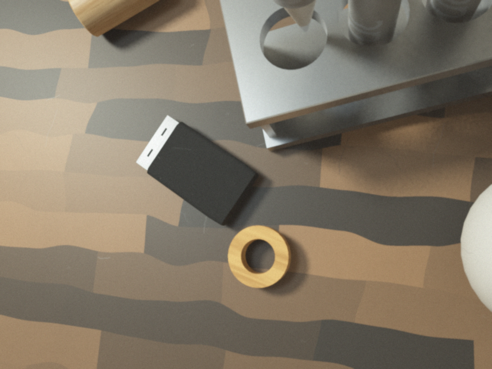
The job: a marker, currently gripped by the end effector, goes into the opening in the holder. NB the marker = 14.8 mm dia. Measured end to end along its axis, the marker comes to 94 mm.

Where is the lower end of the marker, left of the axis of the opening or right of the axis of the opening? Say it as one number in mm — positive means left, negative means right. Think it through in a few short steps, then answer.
Bottom at [305, 29], opening at [292, 37]
Gap along the axis ≈ 3.0 mm
Pushed straight in, it lands at [306, 34]
Its miss has a component of 13.8 px right
Scale that way ≈ 3.28 px/mm
Offset = 13.8 / 3.28 = 4.2 mm
So: -4.2
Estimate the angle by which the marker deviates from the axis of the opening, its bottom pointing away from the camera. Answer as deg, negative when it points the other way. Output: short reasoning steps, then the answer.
If it were straight, the marker would be seen about 25° from end-on
It's seen about 25° from end-on
Its back end leans 25 - 25 = 0°
So: 0
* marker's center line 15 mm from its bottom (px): [300, 5]
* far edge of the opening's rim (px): [285, 6]
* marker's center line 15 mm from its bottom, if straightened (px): [300, 5]
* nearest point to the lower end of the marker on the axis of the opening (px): [291, 32]
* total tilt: 0°
